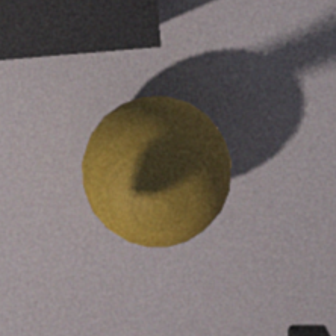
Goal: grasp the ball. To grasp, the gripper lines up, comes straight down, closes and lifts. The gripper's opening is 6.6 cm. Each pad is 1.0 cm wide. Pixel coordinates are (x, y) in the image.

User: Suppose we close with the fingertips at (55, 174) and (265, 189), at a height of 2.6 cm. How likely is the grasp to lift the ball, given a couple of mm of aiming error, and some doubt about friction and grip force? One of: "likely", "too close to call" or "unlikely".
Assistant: likely
